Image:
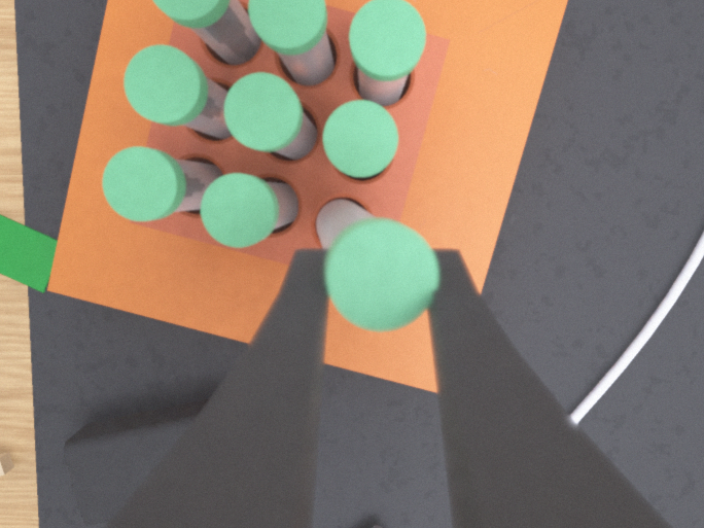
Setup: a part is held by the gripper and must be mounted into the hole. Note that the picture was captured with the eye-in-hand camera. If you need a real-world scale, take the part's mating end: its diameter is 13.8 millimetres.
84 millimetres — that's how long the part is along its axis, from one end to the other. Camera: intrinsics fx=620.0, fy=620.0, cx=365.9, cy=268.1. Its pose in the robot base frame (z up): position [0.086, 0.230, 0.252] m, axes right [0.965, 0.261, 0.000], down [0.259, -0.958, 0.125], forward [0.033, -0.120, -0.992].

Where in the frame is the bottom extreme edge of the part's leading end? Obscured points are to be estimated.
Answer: (340, 246)
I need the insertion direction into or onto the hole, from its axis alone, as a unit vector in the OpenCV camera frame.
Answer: [0.00, -0.12, 0.99]
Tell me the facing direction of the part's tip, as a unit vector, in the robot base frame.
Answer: [-0.12, 0.01, -0.99]
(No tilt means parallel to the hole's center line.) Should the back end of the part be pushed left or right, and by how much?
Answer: Left, 6.6°
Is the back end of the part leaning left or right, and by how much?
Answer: Right, 6.6°
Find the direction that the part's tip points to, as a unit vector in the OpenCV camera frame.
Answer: [-0.11, -0.16, 0.98]
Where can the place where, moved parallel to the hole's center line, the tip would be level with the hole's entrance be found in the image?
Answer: (342, 222)
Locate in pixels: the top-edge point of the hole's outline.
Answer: (342, 196)
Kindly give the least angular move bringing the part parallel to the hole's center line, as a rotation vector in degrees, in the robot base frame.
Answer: [-1, -7, 0]
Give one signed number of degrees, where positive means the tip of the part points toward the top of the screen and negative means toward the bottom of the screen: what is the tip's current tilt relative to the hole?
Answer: 2.3
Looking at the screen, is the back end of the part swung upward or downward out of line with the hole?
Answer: downward
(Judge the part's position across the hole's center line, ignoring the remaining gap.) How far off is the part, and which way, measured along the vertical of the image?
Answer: 1.0 mm toward the top
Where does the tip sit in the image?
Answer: (340, 224)
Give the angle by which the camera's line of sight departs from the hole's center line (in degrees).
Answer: 3.9 degrees
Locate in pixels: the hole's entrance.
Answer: (342, 225)
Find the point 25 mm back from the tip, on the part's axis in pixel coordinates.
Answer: (348, 233)
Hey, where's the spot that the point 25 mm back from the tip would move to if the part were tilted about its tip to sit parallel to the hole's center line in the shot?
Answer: (336, 229)
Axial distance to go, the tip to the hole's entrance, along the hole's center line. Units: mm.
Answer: Unclear from nearly end-on: about 4 to 23 mm. A look from the side would help.
